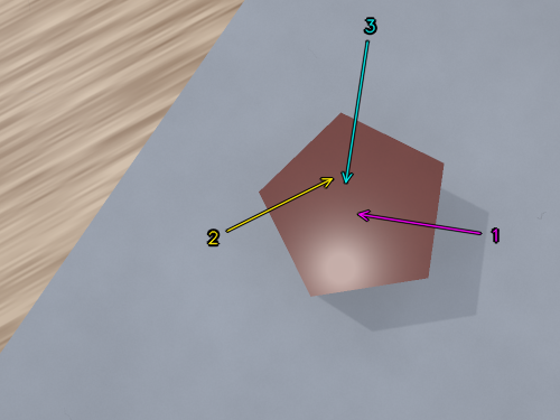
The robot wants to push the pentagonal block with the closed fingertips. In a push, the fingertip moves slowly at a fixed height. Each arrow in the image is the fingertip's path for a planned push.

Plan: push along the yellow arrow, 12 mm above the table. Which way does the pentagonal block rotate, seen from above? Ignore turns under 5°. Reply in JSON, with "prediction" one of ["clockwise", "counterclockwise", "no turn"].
{"prediction": "clockwise"}
